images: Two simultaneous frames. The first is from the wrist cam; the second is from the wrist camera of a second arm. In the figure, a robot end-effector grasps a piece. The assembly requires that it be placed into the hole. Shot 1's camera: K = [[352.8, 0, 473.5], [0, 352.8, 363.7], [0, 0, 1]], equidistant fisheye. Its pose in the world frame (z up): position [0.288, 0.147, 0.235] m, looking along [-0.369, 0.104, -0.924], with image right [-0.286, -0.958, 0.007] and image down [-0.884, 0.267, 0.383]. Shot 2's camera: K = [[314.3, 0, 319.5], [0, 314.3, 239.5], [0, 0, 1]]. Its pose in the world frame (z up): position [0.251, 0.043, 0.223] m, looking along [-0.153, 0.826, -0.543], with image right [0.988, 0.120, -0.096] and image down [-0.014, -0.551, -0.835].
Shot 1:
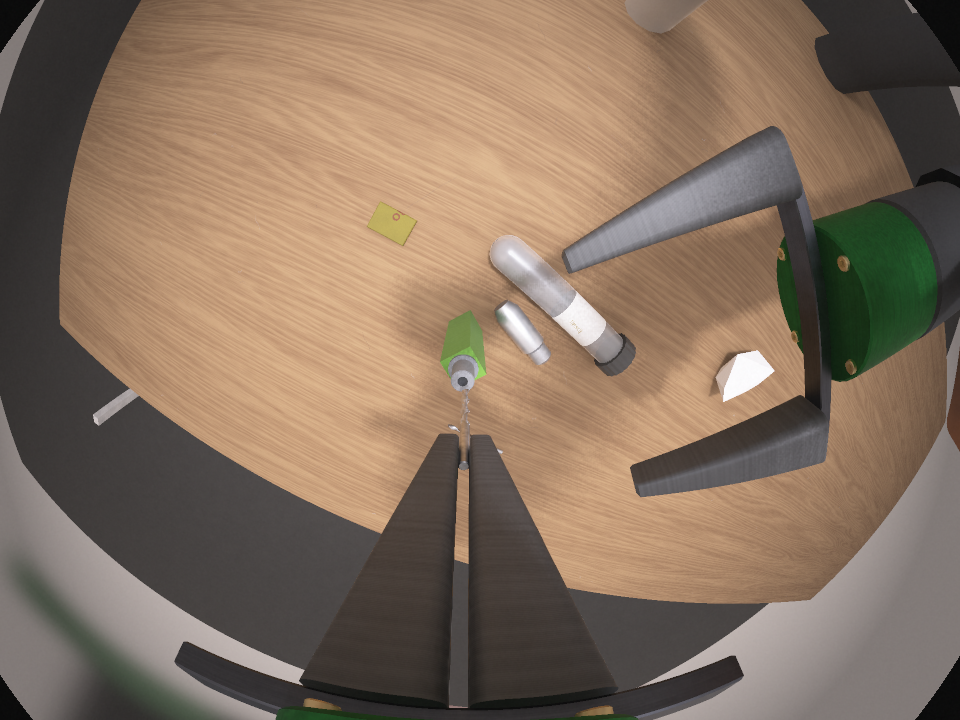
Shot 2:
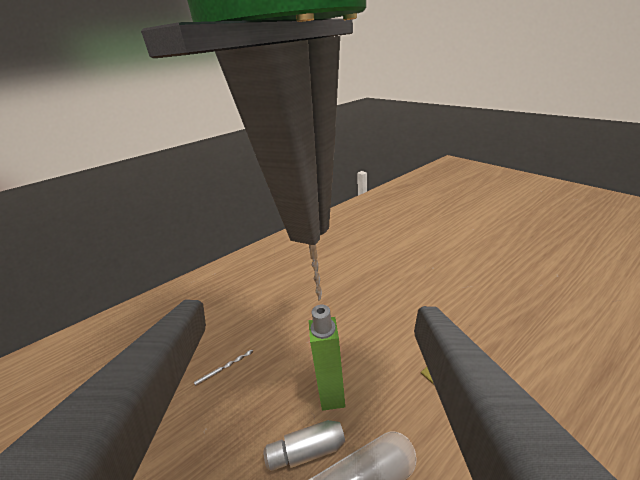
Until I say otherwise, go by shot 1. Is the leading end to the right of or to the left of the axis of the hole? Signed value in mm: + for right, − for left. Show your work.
Leading end at (465, 390), hole at (462, 381)
Gap along the axis ≈ 11.5 mm
Pushed straight in, it lands at (466, 379)
Its miss has a component of 3.5 px right
Scale that way ≈ 2.19 px/mm
Offset = 3.5 / 2.19 = 1.6 mm
Final answer: 1.6
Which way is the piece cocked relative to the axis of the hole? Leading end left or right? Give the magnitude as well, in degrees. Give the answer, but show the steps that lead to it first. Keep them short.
Leading end at (465, 390)
50 mm back along its center line: (463, 465)
If it were straight, that would be at (463, 465)
The difference has a component of 0.0 px left
At about 3.31 px/mm, that's 0.0 / 3.31 = 0.0 mm
Its tail end leans asin(0.0 / 50) = 0° that way
Final answer: 0 deg
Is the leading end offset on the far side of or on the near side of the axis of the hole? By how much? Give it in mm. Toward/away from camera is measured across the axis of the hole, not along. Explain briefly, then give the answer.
Shot 1: leading end at (465, 390), hole at (462, 381)
Shot 2: leading end at (319, 298), hole at (320, 310)
Let g be the gap along the axis, d the offset away from shot 1's camera, and s the offset to the right in shot 1
s ≈ 1.6 mm
In shot 1 it looks 3.8 mm out along the axis: 0.43 g + 0.9 d - 0.01 s = 3.8
In shot 2 it looks 6.6 mm out along the axis: 0.7 g + 0.38 d - 0.61 s = 6.6
Solving: g = 11.5 mm, d = -1.3 mm
Final answer: Near side, 1.3 mm
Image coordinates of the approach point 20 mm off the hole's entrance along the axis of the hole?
(461, 402)
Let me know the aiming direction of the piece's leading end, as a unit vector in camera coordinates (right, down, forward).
[-0.01, -0.38, 0.92]
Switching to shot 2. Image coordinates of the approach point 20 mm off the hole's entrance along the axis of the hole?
(317, 284)
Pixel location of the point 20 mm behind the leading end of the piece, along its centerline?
(315, 270)
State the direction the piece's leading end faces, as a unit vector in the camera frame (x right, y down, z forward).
[0.10, 0.83, 0.54]
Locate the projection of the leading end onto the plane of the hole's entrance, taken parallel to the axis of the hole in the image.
(321, 313)
